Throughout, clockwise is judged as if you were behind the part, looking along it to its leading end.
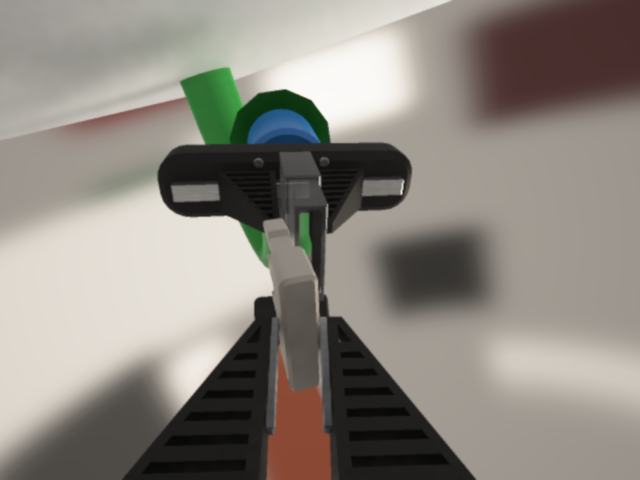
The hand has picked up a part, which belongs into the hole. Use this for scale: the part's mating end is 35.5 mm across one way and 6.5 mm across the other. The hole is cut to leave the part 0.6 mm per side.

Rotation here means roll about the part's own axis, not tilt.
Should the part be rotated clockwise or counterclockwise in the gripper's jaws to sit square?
Clockwise
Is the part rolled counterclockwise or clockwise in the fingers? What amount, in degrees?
Counterclockwise, 4 deg
